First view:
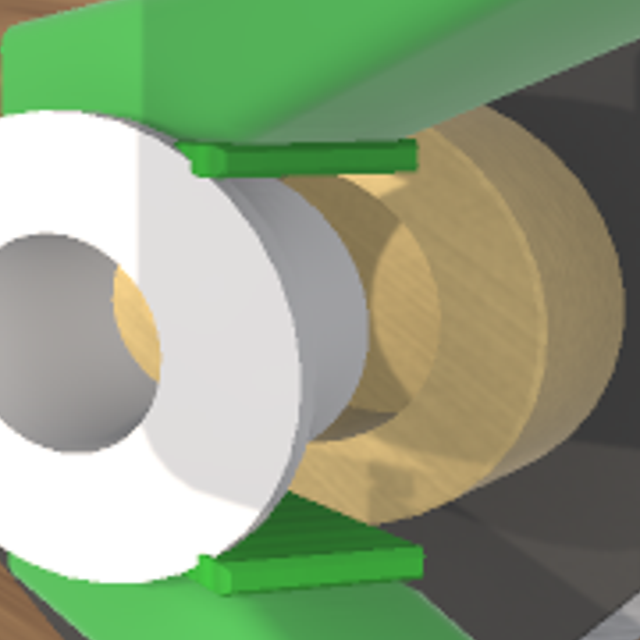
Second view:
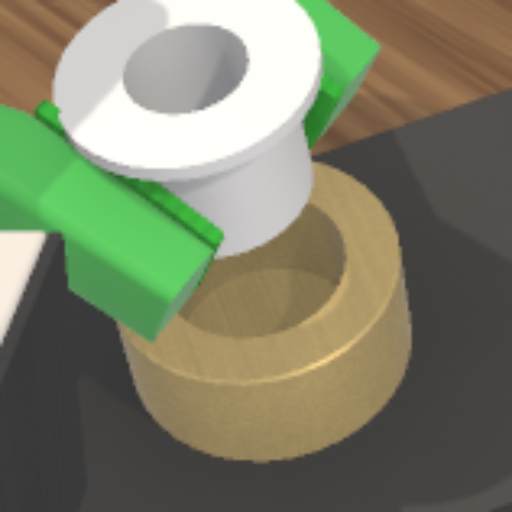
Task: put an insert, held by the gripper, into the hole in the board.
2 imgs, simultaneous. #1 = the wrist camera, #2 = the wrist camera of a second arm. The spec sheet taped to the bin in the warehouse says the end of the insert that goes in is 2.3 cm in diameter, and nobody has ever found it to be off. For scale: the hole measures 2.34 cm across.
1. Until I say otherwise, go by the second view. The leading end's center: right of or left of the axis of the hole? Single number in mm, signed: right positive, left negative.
-2.0
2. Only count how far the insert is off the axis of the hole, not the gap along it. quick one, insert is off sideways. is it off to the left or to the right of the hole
to the left
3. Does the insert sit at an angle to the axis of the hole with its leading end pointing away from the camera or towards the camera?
Towards
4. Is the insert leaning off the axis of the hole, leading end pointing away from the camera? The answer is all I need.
No
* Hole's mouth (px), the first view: (283, 300)
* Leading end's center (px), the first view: (202, 308)
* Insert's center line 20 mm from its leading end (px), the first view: (54, 342)
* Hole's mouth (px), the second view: (253, 263)
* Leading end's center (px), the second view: (218, 185)
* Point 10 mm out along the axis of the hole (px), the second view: (241, 211)
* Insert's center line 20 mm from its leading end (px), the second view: (185, 68)
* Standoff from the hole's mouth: 15.3 mm
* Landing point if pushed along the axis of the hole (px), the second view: (237, 266)
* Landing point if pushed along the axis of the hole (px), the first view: (301, 287)
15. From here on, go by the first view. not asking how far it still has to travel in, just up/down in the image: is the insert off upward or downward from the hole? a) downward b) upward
b
